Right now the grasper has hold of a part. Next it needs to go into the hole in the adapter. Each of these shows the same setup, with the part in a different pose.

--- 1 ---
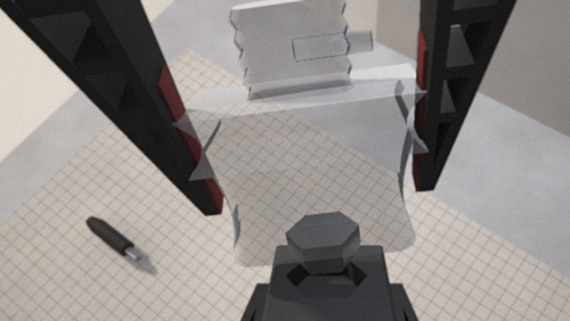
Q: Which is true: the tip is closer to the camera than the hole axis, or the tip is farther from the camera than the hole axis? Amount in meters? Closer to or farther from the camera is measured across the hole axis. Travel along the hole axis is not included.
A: 0.0019 m farther

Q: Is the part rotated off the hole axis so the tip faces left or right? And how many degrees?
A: 7° right

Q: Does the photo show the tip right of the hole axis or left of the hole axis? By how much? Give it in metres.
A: 0.0000 m

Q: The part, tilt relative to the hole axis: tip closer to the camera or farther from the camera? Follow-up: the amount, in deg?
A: 3° farther

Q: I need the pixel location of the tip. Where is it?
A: [326, 258]

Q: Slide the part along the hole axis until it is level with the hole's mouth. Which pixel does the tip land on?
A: [326, 272]

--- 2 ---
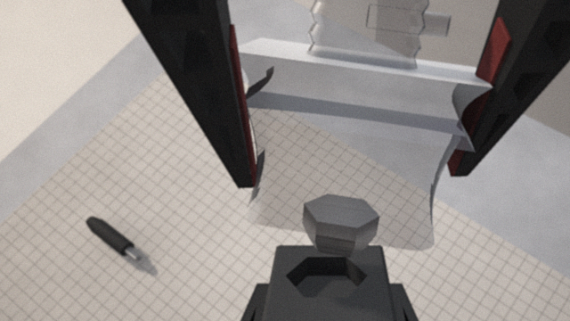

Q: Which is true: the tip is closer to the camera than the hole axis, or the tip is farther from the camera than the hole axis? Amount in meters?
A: 0.0002 m closer

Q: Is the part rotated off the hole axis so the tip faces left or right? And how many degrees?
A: 6° left

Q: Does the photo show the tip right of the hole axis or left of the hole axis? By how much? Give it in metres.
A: 0.0031 m right

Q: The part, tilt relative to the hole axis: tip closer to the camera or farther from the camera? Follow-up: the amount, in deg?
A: 0°

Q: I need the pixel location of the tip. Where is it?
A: [337, 242]

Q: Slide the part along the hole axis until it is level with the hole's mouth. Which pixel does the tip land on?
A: [336, 275]

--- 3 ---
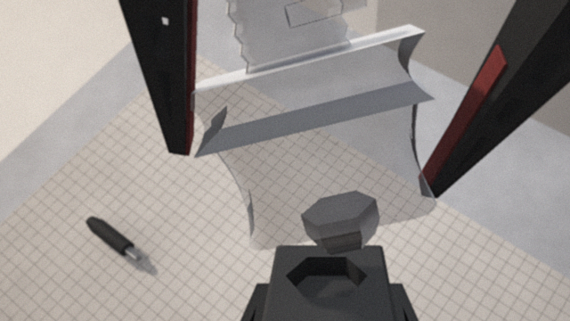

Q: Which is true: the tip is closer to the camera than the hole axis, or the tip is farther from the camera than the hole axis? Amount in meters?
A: 0.0005 m closer

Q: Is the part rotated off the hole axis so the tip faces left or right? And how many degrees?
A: 14° right

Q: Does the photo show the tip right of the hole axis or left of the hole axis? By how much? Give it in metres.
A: 0.0057 m right

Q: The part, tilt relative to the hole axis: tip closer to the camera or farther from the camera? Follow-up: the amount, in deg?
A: 2° closer

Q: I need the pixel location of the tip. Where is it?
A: [346, 239]

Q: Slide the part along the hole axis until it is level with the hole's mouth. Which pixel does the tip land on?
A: [345, 276]
